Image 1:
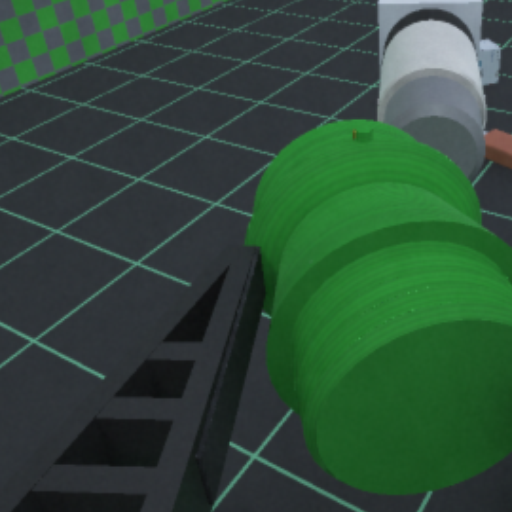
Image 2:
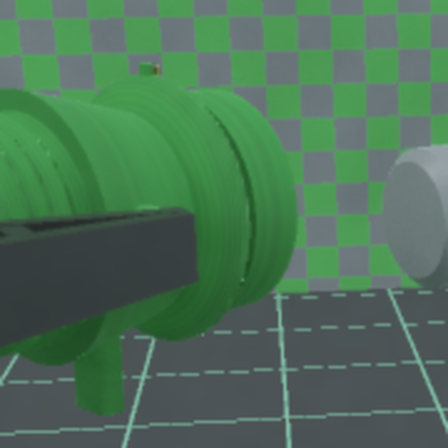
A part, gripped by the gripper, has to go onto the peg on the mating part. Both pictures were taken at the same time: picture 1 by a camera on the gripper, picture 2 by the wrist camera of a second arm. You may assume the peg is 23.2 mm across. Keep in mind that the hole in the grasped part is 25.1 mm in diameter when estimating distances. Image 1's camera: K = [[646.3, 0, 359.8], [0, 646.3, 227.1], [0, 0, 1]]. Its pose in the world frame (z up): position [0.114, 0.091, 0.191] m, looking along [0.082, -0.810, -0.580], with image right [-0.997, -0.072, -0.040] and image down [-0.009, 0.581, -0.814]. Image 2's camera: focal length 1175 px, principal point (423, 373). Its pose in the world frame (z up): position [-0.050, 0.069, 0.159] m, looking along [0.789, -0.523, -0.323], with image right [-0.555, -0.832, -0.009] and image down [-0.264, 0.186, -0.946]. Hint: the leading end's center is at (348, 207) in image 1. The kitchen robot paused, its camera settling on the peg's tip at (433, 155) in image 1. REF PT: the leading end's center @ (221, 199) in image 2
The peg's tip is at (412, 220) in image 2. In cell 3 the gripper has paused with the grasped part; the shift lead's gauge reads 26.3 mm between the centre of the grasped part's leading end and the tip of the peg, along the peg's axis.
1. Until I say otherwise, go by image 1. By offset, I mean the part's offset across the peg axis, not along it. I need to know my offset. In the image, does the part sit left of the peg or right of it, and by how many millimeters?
Left of it, 16 mm

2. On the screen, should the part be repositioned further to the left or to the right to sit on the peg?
It should be repositioned further to the right.

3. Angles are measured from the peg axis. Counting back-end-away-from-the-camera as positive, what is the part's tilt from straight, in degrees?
-3 degrees

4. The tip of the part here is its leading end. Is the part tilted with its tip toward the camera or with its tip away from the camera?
It's tilted 3° with its tip away from the camera.

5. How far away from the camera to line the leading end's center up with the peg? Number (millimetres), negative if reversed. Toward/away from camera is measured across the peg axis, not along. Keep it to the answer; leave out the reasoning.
+3

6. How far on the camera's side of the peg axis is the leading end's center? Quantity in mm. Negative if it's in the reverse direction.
+3
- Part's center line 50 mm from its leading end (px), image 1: (437, 413)
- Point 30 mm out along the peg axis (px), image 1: (436, 236)
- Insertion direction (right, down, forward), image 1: [0.07, -0.58, 0.81]
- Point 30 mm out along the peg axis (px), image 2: (245, 243)
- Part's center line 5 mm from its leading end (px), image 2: (198, 203)
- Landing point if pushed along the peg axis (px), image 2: (361, 183)
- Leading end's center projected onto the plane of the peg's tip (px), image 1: (359, 140)
